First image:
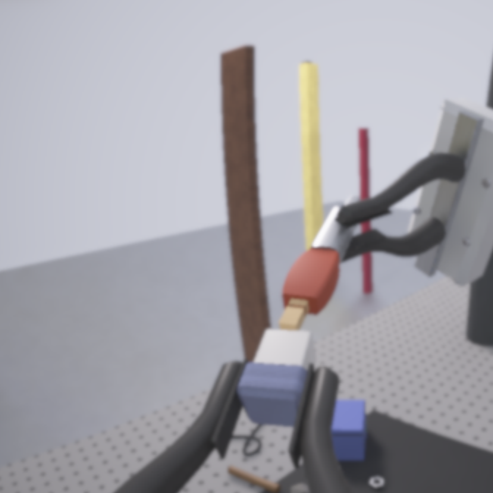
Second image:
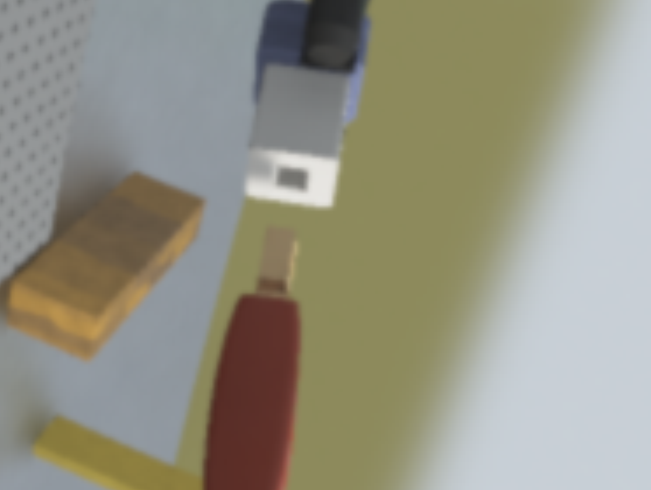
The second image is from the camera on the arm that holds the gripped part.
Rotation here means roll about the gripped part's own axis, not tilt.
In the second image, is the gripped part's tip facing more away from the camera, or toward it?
away
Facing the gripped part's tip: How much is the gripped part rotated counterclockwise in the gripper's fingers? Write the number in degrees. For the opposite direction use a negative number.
13
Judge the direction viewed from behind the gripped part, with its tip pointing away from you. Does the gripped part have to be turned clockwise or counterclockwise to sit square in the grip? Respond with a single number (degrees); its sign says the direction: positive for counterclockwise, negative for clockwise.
13
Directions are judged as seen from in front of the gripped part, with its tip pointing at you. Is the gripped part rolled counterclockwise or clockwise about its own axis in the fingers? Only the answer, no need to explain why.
counterclockwise
